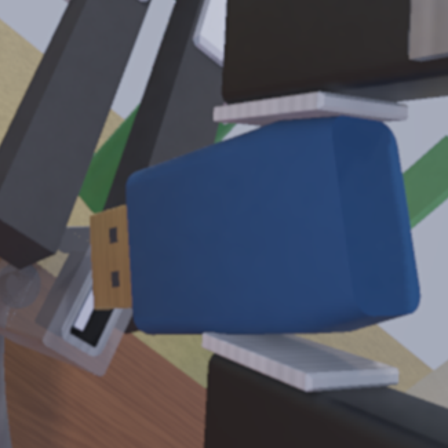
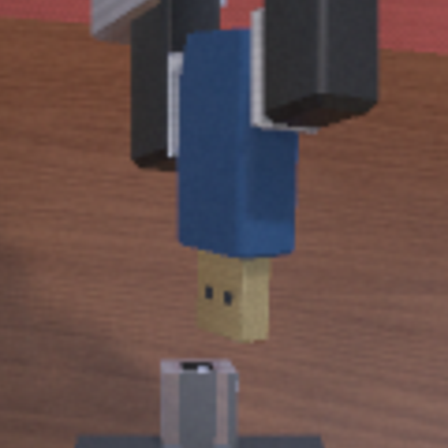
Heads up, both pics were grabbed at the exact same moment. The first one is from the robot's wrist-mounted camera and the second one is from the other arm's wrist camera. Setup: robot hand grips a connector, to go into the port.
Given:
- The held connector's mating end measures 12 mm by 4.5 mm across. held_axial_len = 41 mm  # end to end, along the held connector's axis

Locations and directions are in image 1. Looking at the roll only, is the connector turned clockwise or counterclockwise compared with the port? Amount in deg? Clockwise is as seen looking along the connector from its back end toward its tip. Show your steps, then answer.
Across its tip, its midline runs from [103, 215] to [107, 309]
Matched to the port, that would run from [121, 222] to [87, 303]
So it's rolled about 28° counterclockwise
So: 28° counterclockwise
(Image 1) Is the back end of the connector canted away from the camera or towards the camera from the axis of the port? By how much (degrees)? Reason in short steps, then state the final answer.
Tip at [105, 261]
30 mm back along its center line: [276, 231]
If it were straight, that would be at [262, 273]
The difference has a component of 12.8 px away from the camera
At about 8.62 px/mm, that's 12.8 / 8.62 = 1.5 mm
Its back end leans asin(1.5 / 30) = 3° that way, so its tip points towards the camera
So: 3° away
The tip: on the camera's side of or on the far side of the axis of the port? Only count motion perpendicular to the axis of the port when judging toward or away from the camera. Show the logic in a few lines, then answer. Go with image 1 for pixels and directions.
Image 1: tip at [105, 261], port at [101, 299]
Image 2: tip at [230, 333], port at [197, 366]
Let g be the gap along the axis, d the offset away from image 1's camera, and s the offset downward in image 1
s ≈ -5.0 mm
In image 1 it looks -0.4 mm out along the axis: 0.48 g + 0.88 d + 0.05 s = -0.4
In image 2 it looks 4.7 mm out along the axis: 0.99 g - 0.05 d + 0.1 s = 4.7
Solving: g = 5.1 mm, d = -3.0 mm
So: Camera's side
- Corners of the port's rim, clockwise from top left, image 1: [107, 251], [133, 268], [95, 348], [67, 332]
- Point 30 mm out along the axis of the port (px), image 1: [246, 325]
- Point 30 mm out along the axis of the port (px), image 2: [198, 157]
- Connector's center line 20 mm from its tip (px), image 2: [234, 190]
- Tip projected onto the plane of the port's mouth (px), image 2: [230, 369]
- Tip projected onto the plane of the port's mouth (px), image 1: [87, 260]
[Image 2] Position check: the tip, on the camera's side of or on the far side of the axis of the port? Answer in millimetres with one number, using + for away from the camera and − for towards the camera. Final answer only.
-3.2
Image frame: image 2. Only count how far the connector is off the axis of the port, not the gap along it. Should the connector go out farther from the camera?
Yes
